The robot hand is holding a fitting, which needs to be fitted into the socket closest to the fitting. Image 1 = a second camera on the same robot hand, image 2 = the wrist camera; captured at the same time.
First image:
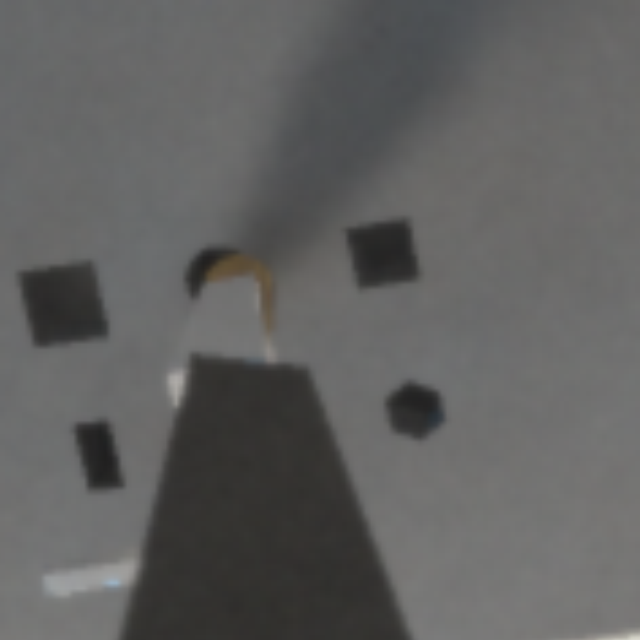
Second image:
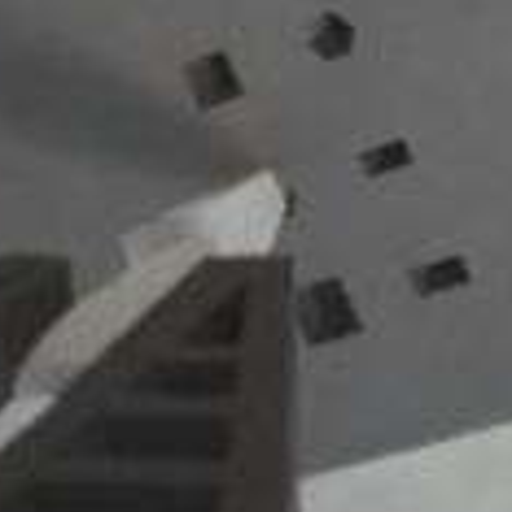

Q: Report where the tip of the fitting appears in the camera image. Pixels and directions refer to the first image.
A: (239, 284)
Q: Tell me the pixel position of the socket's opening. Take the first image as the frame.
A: (220, 280)
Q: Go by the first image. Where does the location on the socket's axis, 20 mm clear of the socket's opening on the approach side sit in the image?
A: (163, 363)
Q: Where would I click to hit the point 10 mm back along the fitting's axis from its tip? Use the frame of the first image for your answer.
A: (237, 341)
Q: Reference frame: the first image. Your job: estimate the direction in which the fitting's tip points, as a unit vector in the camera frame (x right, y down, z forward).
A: [0.02, -0.19, 0.98]
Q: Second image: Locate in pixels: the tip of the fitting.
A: (263, 185)
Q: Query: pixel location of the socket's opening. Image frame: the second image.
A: (268, 198)
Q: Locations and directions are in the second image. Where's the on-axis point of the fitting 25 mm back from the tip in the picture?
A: (187, 253)
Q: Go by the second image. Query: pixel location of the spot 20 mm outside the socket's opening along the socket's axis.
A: (191, 292)
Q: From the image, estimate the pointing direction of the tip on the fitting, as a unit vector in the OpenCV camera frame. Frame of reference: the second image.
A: [0.08, -0.26, 0.96]
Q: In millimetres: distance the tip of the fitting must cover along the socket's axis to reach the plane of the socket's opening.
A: 0.6 mm
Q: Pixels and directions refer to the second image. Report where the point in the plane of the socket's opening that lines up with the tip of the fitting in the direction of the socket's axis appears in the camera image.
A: (265, 183)
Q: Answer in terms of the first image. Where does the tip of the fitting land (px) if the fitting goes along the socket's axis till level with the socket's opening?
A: (240, 282)
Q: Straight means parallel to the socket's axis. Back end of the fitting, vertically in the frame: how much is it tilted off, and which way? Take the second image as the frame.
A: 10°, up
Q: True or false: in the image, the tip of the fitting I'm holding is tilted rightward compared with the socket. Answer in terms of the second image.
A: False
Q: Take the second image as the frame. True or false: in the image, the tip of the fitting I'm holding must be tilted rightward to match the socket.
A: True
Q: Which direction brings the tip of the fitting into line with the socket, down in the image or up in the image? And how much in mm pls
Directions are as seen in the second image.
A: down, 1.5 mm
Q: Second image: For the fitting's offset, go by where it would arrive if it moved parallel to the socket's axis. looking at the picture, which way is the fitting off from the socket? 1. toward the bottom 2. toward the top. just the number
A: 2
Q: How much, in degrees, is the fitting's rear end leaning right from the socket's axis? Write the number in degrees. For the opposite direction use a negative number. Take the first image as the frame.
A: 9
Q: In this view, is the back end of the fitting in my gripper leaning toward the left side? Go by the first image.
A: No
